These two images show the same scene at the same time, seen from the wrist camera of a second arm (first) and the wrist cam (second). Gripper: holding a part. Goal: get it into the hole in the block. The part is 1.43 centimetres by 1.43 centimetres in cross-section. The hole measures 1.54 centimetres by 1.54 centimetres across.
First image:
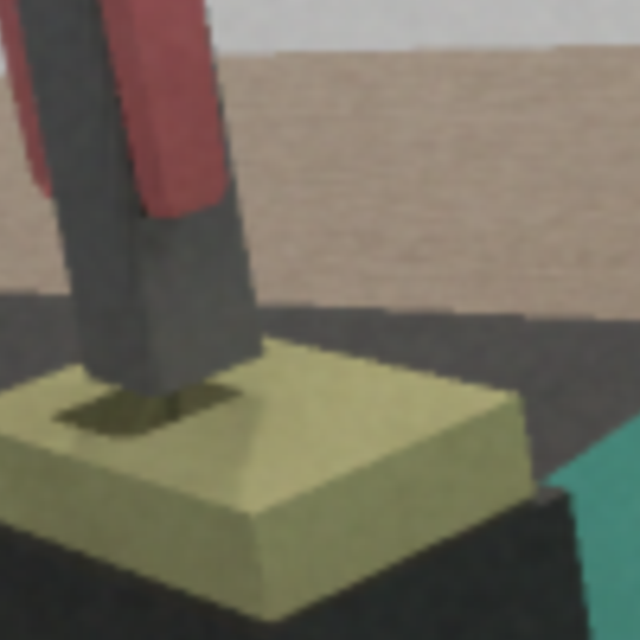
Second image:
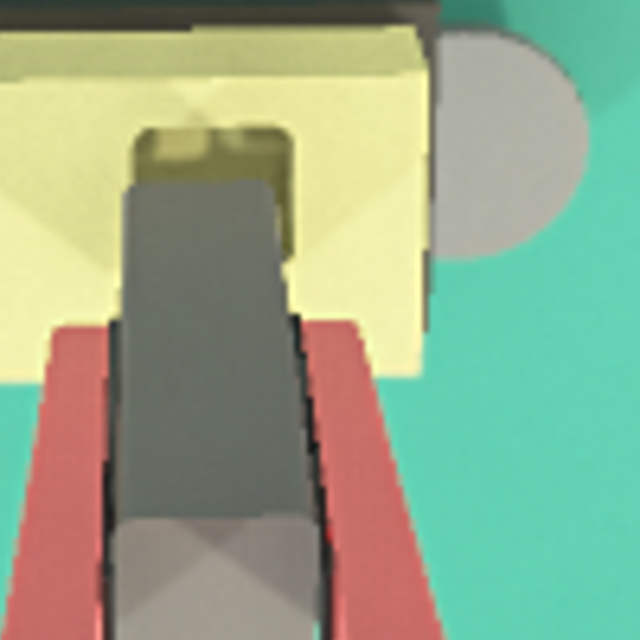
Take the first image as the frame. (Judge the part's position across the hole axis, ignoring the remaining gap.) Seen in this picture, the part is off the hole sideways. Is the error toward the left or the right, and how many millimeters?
Toward the right, 3.5 mm
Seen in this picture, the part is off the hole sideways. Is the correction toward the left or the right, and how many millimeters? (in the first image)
Toward the left, 3.5 mm
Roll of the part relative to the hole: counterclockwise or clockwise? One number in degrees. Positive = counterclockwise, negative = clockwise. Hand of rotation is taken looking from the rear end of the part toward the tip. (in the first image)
0
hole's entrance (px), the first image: [147, 404]
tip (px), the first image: [175, 365]
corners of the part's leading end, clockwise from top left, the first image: [80, 377], [193, 335], [271, 353], [155, 398]
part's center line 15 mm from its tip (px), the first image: [151, 227]
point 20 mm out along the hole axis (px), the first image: [114, 220]
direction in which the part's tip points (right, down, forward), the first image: [0.13, 0.97, 0.19]
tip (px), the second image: [199, 249]
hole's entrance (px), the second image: [213, 199]
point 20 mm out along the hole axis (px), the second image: [221, 322]
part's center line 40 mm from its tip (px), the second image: [213, 550]
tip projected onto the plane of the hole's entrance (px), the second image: [198, 229]
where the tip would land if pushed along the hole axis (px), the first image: [181, 396]
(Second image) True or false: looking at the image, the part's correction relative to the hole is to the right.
True
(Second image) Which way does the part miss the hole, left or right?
left
